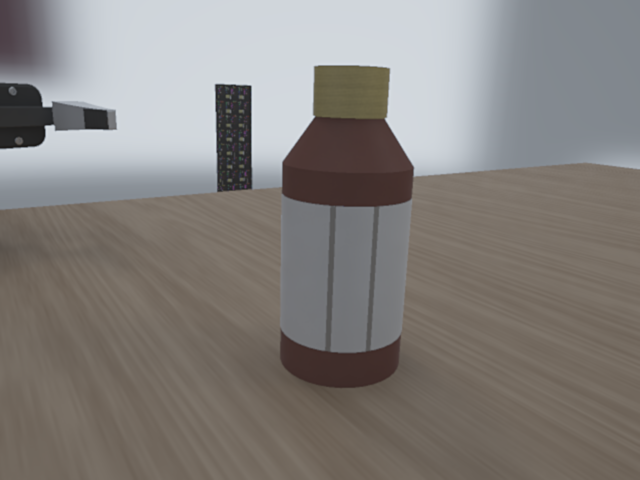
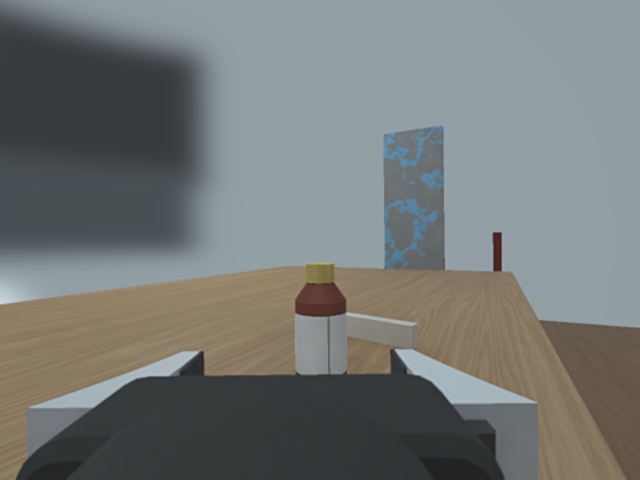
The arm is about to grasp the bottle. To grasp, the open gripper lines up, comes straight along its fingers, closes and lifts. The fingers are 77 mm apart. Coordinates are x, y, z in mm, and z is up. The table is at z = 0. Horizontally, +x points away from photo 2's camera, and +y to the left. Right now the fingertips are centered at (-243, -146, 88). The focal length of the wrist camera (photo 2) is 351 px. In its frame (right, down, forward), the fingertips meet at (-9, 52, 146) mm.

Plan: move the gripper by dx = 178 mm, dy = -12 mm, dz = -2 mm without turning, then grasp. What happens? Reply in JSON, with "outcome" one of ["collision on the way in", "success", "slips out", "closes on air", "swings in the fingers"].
{"outcome": "slips out"}
